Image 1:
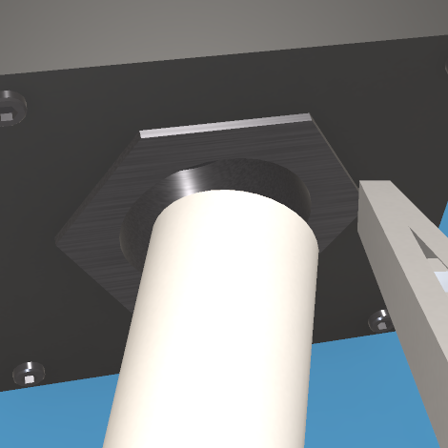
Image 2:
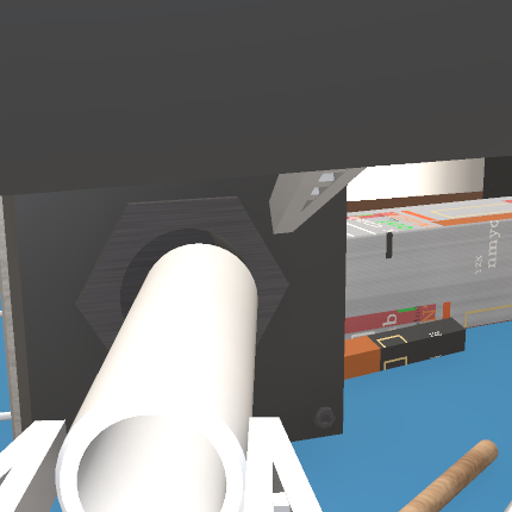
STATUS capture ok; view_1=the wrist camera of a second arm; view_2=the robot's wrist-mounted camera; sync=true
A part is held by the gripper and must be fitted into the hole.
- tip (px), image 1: (234, 247)
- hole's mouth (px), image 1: (216, 225)
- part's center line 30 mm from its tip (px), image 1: (208, 423)
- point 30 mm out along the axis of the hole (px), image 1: (263, 396)
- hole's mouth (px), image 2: (187, 294)
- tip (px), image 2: (200, 299)
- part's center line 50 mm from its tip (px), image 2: (181, 372)
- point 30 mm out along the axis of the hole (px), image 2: (226, 332)
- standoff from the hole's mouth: 4.5 mm
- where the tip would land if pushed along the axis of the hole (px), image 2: (194, 294)
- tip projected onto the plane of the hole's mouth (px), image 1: (228, 224)
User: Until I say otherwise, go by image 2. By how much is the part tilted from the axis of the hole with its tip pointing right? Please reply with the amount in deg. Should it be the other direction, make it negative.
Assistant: 20
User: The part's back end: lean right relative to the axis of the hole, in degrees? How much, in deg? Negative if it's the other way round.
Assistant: -20
